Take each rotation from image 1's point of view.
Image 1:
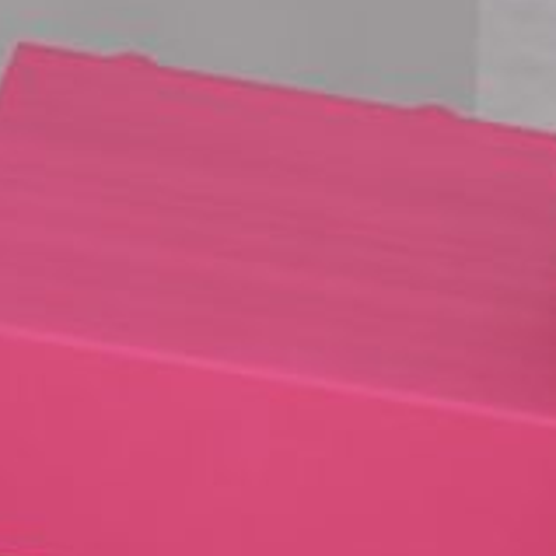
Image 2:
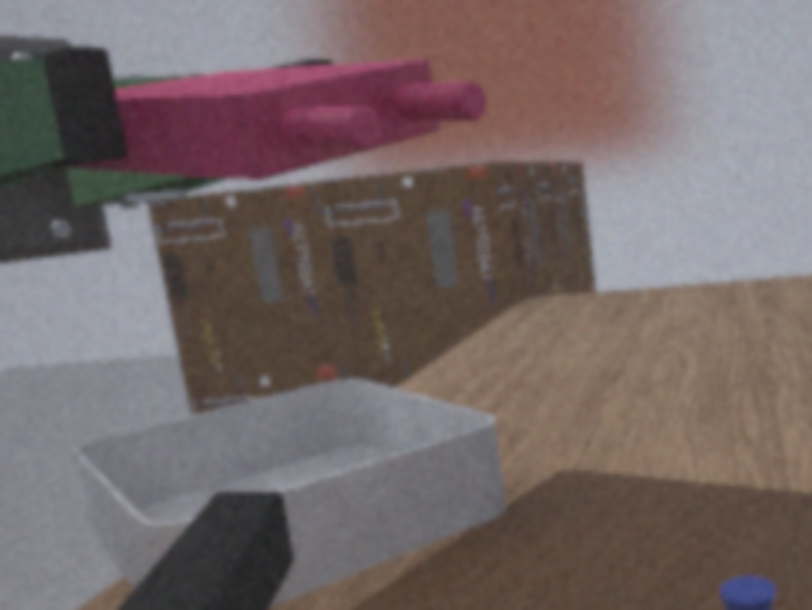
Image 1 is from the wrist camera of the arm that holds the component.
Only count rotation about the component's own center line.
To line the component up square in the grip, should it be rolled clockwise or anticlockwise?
anticlockwise
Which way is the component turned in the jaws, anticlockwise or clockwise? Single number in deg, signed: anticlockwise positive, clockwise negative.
-10
